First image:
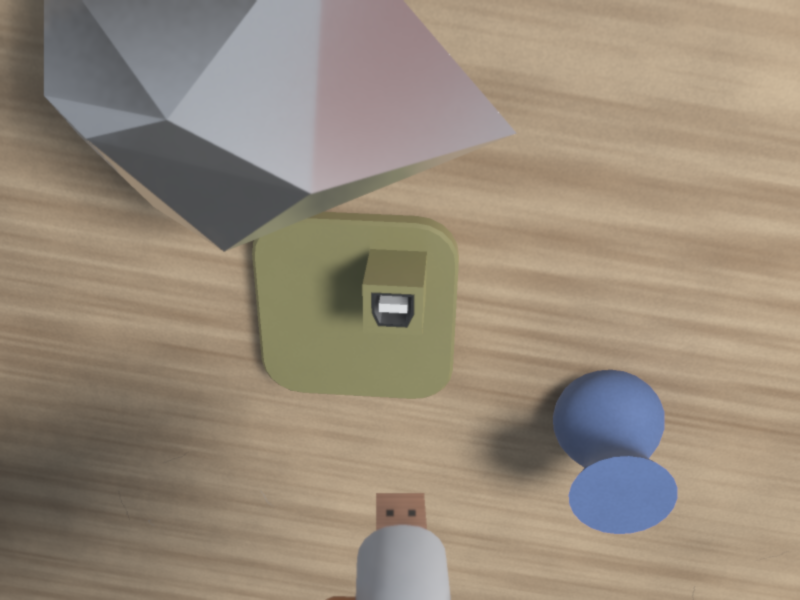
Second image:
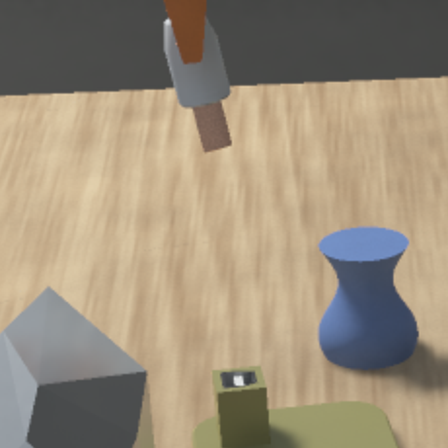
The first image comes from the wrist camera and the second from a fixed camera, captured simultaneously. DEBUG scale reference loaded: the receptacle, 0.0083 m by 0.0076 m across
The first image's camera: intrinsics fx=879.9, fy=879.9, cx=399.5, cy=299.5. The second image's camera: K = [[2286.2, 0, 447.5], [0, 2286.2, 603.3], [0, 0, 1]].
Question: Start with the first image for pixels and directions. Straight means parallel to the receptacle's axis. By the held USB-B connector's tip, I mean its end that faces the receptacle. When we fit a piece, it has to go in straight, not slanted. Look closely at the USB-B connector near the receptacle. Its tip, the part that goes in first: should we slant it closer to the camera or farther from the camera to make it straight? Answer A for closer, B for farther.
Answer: A
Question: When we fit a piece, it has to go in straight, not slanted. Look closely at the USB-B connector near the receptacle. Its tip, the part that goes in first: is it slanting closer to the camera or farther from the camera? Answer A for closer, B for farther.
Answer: B
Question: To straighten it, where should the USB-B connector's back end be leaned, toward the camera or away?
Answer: It should be leaned away from the camera.
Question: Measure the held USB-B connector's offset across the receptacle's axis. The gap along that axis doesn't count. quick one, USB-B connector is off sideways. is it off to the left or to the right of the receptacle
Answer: to the right
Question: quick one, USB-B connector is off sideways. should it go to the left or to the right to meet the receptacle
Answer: to the left
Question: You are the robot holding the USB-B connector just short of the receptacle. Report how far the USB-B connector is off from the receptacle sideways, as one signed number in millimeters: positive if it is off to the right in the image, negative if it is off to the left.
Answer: +6 mm
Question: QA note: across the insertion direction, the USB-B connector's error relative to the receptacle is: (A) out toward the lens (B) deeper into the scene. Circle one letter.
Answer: A
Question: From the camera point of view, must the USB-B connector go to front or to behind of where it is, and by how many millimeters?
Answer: To behind, 1 mm
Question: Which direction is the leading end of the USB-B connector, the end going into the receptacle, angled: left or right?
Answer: left
